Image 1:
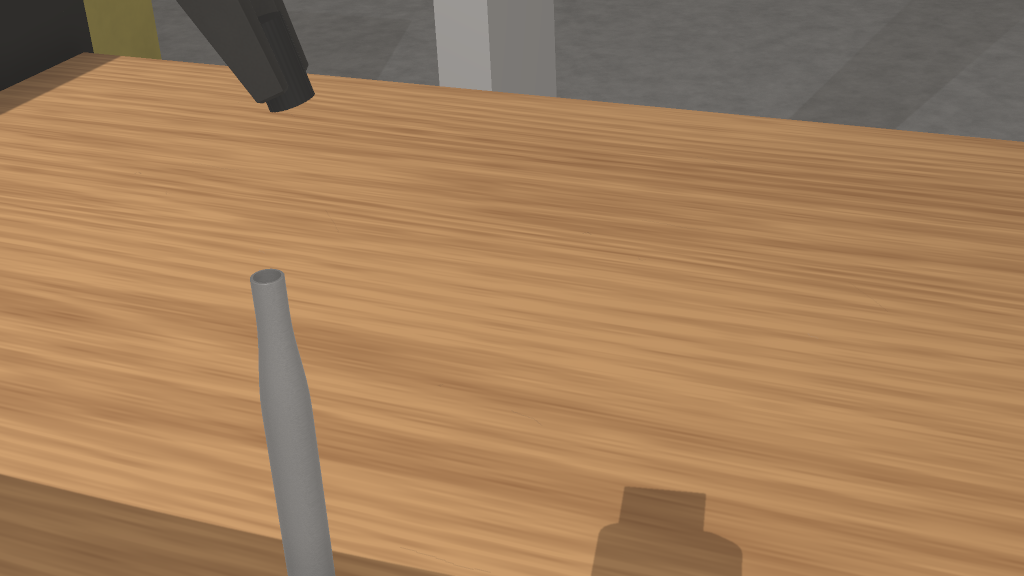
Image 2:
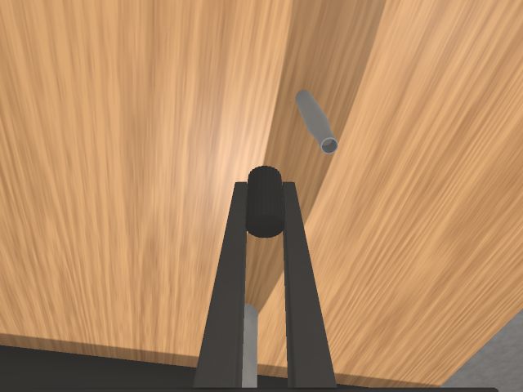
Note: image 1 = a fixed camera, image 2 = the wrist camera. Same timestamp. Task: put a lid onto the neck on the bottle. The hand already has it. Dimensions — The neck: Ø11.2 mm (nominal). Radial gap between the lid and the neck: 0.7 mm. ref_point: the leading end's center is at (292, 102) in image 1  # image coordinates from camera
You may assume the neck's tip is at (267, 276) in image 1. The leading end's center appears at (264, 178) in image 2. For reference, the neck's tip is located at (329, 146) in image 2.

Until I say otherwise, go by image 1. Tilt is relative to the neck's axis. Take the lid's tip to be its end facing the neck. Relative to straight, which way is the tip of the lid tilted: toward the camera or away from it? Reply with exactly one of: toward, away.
toward

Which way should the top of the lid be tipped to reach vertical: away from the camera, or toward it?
toward
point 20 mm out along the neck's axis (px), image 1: (258, 220)
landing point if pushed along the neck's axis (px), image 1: (308, 223)
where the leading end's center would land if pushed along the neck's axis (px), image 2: (264, 144)
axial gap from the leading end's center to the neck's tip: 44.8 mm

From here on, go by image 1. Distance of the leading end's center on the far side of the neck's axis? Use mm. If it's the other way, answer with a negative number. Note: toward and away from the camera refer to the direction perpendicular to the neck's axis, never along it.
+36.6

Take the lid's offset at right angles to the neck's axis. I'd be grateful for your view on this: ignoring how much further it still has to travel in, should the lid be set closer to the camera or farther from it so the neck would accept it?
closer
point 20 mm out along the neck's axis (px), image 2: (336, 159)

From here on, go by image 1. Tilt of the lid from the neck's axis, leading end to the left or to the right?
right
